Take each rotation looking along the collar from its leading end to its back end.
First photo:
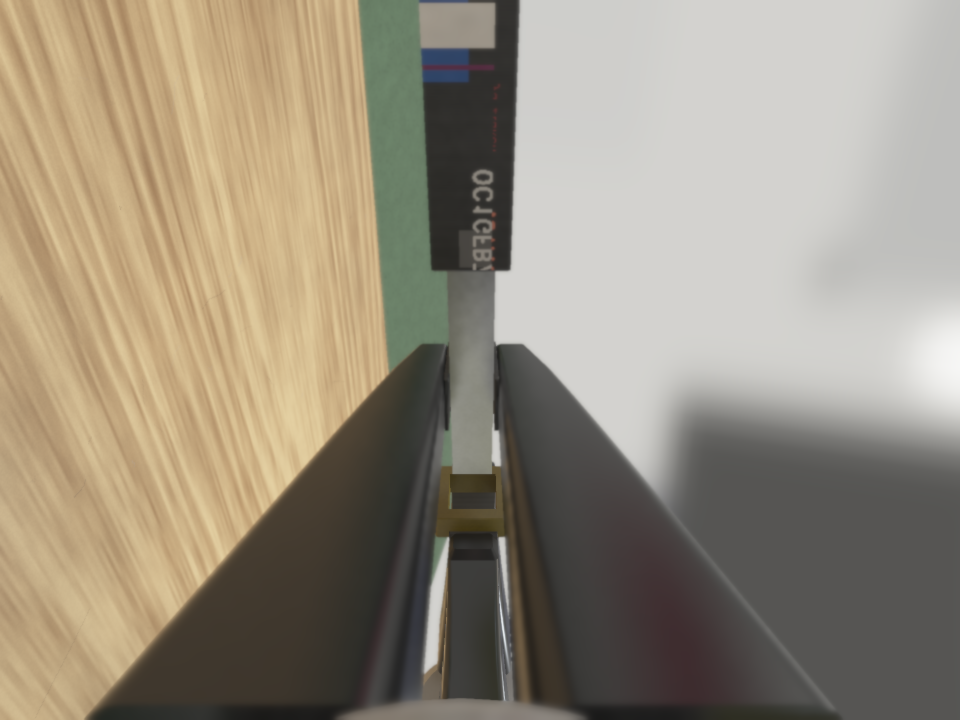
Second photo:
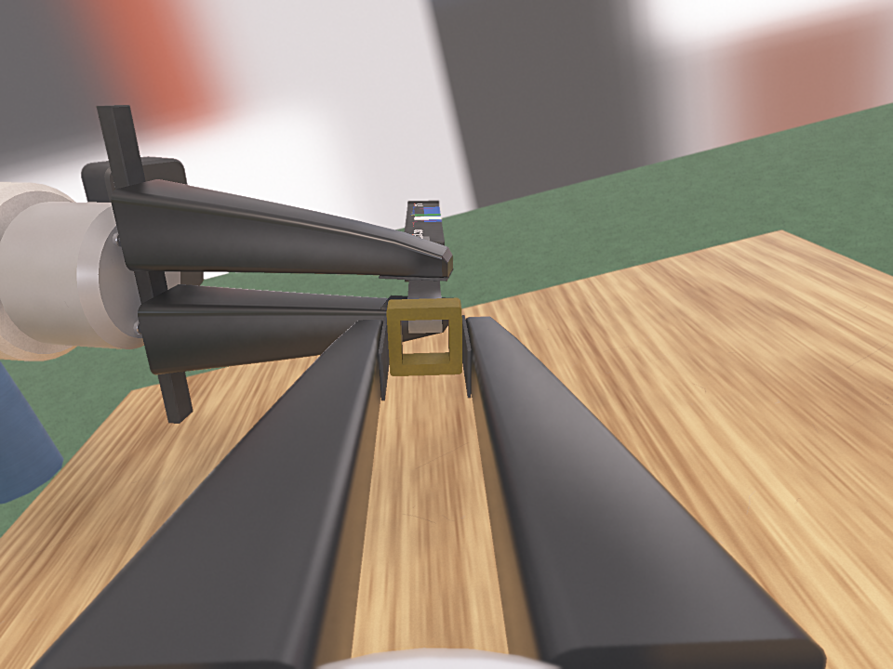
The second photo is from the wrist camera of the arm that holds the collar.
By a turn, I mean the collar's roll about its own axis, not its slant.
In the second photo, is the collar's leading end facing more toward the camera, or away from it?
away
